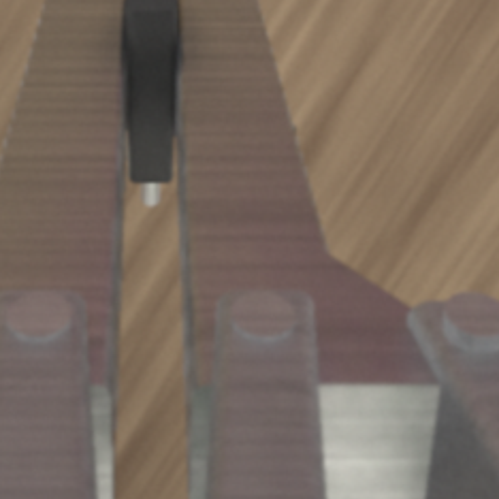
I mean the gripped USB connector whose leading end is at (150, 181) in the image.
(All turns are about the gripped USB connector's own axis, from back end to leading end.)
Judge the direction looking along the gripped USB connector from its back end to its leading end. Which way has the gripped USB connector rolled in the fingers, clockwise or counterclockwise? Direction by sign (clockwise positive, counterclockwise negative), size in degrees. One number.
0
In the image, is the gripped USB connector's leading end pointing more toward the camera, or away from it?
away
